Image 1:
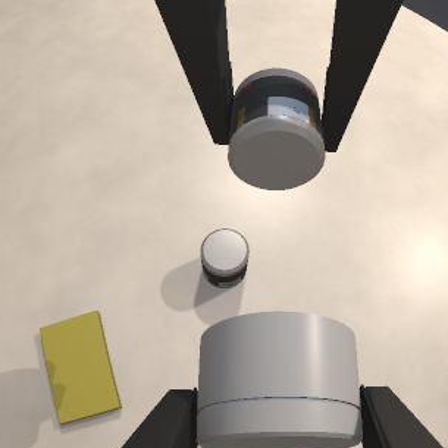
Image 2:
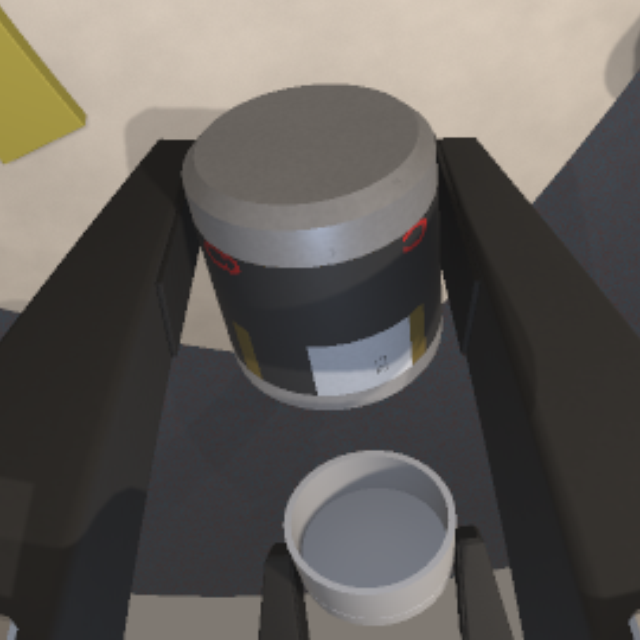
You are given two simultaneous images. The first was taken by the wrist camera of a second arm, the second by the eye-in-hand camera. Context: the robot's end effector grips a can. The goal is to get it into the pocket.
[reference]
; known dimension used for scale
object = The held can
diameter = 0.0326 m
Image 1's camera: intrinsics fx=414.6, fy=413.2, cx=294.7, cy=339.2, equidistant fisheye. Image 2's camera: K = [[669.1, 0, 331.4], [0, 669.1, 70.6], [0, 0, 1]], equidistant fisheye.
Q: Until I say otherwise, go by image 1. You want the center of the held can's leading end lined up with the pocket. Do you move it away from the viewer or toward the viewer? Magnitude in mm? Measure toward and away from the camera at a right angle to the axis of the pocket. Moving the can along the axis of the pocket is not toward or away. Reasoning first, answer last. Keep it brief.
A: Image 1: leading end at (276, 162), pocket at (278, 344)
Image 2: leading end at (338, 334), pocket at (369, 518)
Let g be the gap along the axis, d the offset away from image 1's camera, and s the offset to the right in image 1
s ≈ 0.0 mm
In image 1 it looks 60.2 mm out along the axis: 0.94 g - 0.35 d = 60.2
In image 2 it looks 29.8 mm out along the axis: 0.44 g + 0.89 d - 0.08 s = 29.8
Solving: g = 64.6 mm, d = 1.5 mm
Final answer: Toward, 1.5 mm
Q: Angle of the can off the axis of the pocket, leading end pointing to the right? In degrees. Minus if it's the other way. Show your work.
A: Leading end at (276, 162)
30 mm back along its center line: (276, 110)
If it were straight, that would be at (276, 110)
The difference has a component of 0.4 px to the left
At about 2.66 px/mm, that's 0.4 / 2.66 = 0.2 mm
Its rear end leans asin(0.2 / 30) = 0° that way
Final answer: 0
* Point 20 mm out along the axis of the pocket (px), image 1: (277, 275)
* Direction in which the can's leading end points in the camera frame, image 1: [0.03, 0.93, -0.36]
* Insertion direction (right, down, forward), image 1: [0.03, 0.93, -0.36]
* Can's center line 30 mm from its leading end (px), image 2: (312, 182)
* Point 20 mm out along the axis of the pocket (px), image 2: (362, 478)
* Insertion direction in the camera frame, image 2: [0.11, 0.90, 0.43]
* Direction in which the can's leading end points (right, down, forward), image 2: [0.12, 0.90, 0.43]
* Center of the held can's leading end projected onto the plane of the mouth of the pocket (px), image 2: (369, 514)
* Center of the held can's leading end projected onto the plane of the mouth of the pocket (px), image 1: (278, 345)
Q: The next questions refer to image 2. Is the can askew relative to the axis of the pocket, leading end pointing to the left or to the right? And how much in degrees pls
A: 0°
